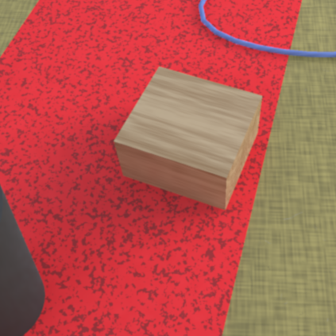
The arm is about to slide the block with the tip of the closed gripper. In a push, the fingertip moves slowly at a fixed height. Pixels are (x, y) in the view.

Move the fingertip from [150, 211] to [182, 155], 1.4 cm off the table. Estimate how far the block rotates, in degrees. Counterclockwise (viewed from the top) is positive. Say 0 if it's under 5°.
0

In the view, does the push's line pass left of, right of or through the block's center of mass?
Through it

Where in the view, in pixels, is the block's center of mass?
[191, 136]
